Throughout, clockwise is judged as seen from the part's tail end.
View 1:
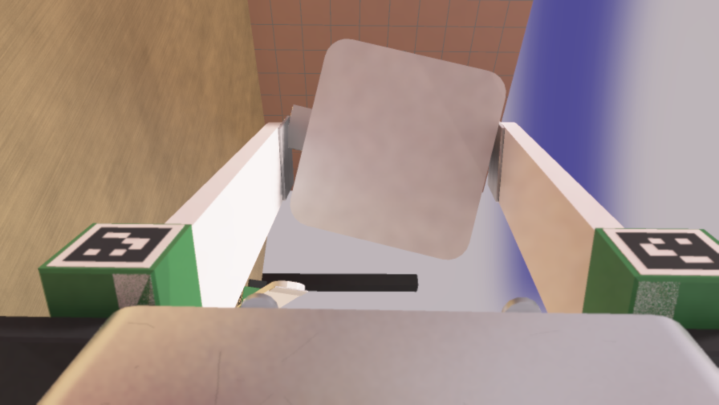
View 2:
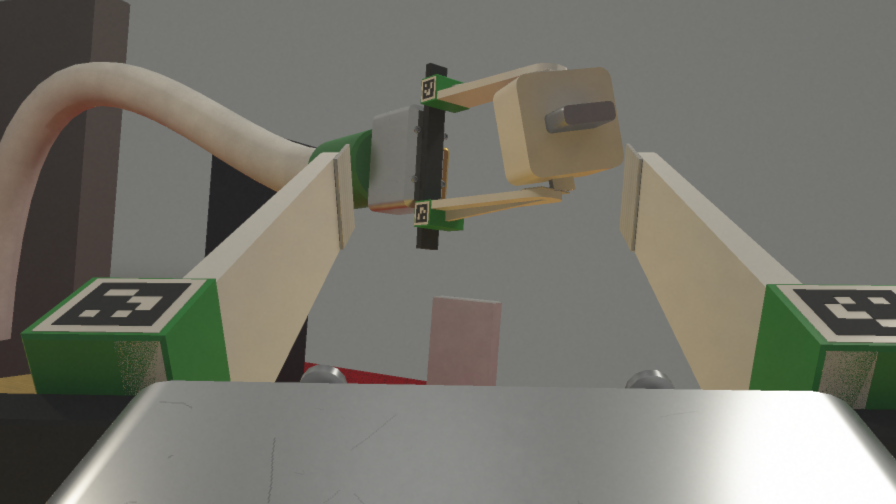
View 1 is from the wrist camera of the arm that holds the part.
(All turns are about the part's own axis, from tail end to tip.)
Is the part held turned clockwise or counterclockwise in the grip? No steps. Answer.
Clockwise
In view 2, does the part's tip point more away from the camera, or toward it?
Toward
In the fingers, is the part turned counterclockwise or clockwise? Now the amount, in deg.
13 deg clockwise
